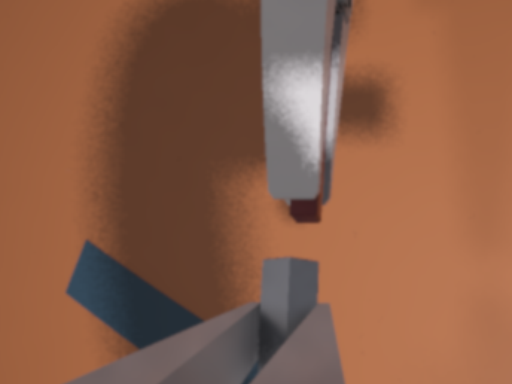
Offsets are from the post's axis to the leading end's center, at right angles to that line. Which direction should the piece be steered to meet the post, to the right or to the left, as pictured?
It should be steered to the right.
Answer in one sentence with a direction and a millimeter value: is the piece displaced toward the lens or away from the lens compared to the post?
It is displaced 3 mm away from the lens.
